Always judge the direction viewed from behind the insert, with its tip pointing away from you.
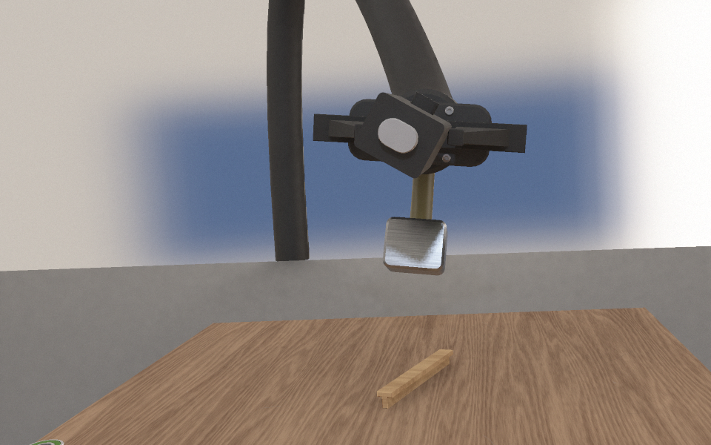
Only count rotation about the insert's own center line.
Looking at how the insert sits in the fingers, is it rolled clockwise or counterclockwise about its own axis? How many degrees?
Counterclockwise, 25.3°
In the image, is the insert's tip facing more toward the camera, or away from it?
Toward
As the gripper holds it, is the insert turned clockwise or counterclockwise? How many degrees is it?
Counterclockwise, 25.3°
